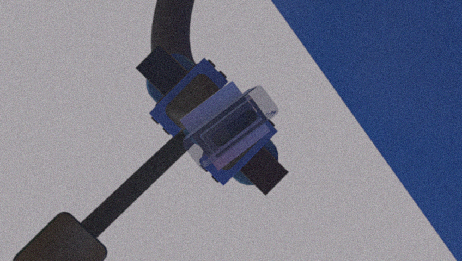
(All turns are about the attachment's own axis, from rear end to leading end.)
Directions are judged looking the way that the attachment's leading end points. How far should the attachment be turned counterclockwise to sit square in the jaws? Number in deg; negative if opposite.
-8
